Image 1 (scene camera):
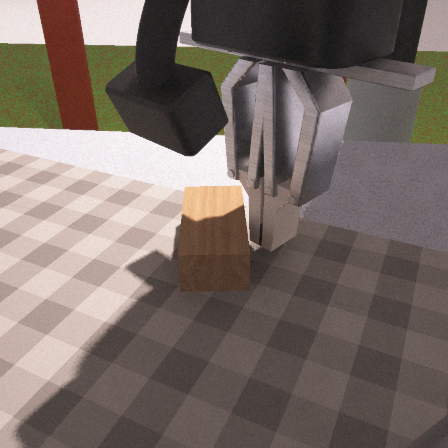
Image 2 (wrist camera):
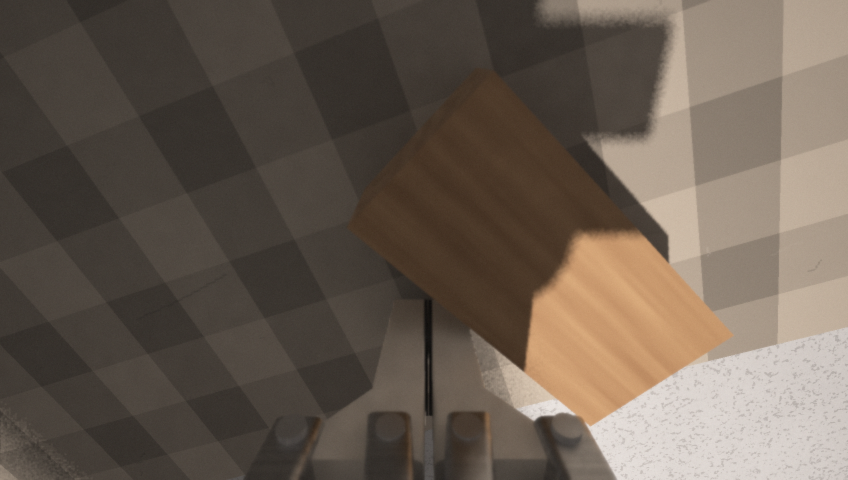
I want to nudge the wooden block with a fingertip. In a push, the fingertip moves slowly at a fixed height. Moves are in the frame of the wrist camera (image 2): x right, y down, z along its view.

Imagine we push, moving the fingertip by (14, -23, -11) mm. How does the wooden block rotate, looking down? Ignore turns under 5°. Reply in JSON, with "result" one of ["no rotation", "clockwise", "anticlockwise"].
{"result": "clockwise"}
